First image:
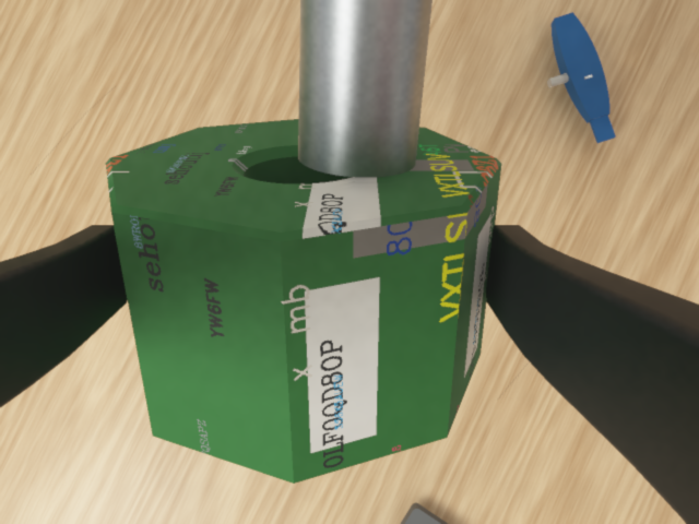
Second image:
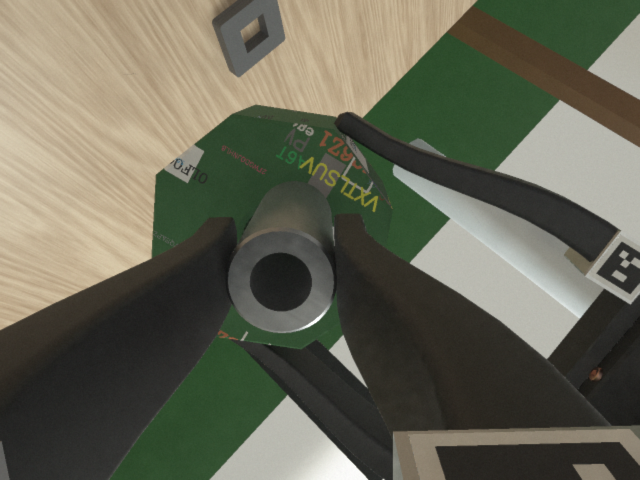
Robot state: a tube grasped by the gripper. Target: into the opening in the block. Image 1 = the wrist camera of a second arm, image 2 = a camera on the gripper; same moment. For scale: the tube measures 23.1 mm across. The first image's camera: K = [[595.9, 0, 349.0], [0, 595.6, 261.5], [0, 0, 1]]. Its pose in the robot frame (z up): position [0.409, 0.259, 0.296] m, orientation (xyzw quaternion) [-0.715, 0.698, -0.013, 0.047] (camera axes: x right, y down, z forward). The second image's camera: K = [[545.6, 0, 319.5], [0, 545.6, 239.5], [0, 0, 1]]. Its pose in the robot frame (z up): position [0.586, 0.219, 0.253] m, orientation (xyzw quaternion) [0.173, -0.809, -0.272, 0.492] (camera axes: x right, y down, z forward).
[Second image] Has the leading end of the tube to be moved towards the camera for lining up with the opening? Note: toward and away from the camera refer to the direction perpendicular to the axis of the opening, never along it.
No
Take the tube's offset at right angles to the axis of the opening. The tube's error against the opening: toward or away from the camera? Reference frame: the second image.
Toward
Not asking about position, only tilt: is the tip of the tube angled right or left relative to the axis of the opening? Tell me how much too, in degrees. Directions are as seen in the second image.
Left, 1 degree
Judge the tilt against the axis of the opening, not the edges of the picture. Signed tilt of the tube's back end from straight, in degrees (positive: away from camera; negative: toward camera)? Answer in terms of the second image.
-3°
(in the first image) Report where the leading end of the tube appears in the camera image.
x=356, y=158
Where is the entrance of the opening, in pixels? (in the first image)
x=303, y=162
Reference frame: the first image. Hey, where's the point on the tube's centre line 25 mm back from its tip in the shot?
x=364, y=22
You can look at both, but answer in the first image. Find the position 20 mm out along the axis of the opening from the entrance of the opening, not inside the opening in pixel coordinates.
x=299, y=56
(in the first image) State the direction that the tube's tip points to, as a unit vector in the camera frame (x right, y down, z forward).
[-0.05, 0.90, 0.44]
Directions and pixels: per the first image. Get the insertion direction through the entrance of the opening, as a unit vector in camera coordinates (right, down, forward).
[0.00, 0.90, 0.43]
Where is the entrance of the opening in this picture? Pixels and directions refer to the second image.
x=277, y=244
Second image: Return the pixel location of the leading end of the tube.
x=294, y=217
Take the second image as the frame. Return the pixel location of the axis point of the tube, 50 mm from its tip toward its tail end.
x=284, y=267
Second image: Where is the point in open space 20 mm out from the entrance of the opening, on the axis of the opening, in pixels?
x=269, y=265
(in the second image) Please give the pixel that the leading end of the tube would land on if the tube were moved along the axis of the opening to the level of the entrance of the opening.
x=294, y=217
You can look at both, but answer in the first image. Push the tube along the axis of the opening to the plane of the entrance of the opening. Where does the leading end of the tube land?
x=356, y=162
